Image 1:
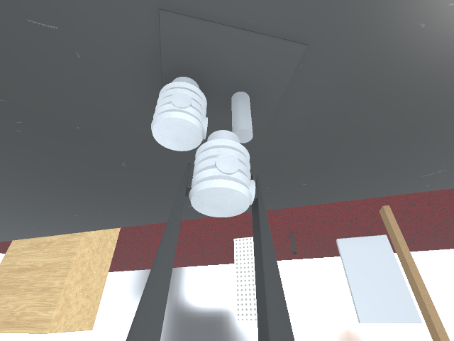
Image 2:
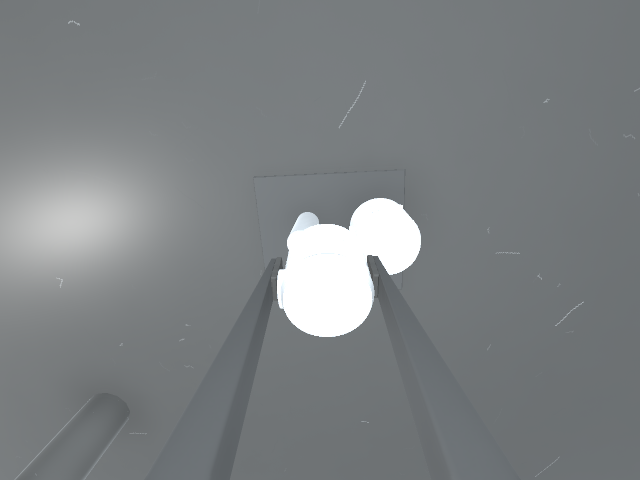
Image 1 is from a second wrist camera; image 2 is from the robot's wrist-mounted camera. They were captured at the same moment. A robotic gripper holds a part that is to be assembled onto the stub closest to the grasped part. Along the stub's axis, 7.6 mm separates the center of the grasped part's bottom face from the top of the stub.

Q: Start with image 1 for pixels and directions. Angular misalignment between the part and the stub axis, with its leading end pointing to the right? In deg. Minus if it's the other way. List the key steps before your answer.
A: Leading end at [223, 142]
50 mm back along its center line: [220, 198]
If it were straight, that would be at [223, 202]
The difference has a component of 2.0 px to the left
At about 1.6 px/mm, that's 2.0 / 1.6 = 1.2 mm
Its back end leans asin(1.2 / 50) = 1° that way, so its leading end points to the right
Answer: 1
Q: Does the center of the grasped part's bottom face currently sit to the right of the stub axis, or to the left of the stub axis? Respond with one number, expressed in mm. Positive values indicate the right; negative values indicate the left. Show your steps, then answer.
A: Leading end at [223, 142], stub at [242, 136]
Gap along the axis ≈ 7.6 mm
Pushed straight on, it lands at [223, 134]
Its miss has a component of 19.0 px to the left
Scale that way ≈ 1.28 px/mm
Offset = 19.0 / 1.28 = 14.8 mm
Answer: -14.8
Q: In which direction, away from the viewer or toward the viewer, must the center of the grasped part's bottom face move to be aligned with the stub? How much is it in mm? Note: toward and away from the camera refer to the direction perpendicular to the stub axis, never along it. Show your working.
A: Image 1: leading end at [223, 142], stub at [242, 136]
Image 2: leading end at [325, 245], stub at [300, 243]
Let g be the gap along the axis, d the offset away from image 1's camera, and s the offset to the right in image 1
s ≈ -14.9 mm
In image 1 it looks 3.4 mm out along the axis: 0.74 g + 0.67 d + 0.04 s = 3.4
In image 2 it looks -3.8 mm out along the axis: 0.35 g - 0.75 d + 0.56 s = -3.8
Solving: g = 7.7 mm, d = -2.5 mm
Answer: 2.5 mm away
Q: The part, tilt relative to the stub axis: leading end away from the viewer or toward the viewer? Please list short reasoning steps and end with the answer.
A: Leading end at [223, 142]
50 mm back along its center line: [220, 198]
If it were straight, that would be at [223, 202]
The difference has a component of 3.5 px toward the viewer
At about 0.7 px/mm, that's 3.5 / 0.7 = 5.0 mm
Its back end leans asin(5.0 / 50) = 6° that way, so its leading end points away from the viewer
Answer: Away
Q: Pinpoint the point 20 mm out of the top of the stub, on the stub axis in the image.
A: [243, 156]
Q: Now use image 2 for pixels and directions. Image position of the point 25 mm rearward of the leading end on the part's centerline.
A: [326, 266]
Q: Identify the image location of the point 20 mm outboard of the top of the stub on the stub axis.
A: [296, 256]
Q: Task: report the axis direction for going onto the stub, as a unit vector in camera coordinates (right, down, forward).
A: [0.04, -0.31, 0.95]
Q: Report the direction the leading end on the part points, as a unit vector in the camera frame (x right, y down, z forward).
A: [-0.01, -0.40, 0.92]
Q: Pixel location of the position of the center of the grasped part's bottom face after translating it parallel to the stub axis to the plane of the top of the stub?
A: [326, 240]
